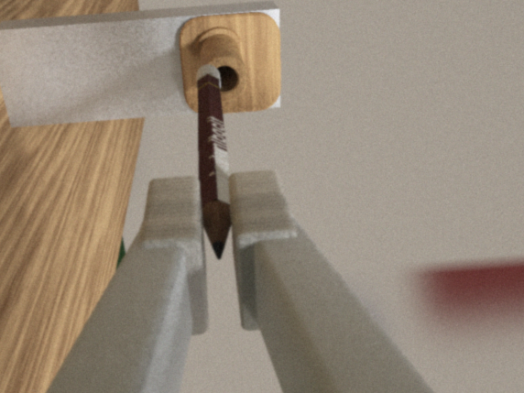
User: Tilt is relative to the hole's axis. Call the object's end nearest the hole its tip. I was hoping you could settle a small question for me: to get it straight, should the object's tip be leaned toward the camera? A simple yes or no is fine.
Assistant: No

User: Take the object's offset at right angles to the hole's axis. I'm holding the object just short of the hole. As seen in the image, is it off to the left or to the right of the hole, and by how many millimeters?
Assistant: To the left, 5.7 mm

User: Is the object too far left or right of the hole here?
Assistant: left

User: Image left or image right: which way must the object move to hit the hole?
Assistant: Image right

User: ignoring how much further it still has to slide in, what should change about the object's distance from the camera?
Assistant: make it farther

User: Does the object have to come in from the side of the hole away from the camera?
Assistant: No

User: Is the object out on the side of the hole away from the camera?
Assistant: No
